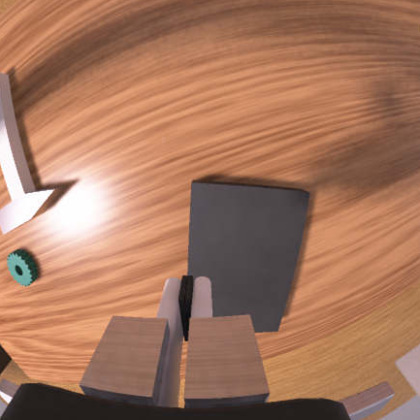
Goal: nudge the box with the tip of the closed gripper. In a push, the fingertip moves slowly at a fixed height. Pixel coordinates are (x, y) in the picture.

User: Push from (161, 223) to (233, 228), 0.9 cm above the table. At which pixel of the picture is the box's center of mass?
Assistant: (241, 267)

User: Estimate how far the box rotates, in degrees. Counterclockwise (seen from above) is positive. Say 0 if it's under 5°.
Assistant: -21
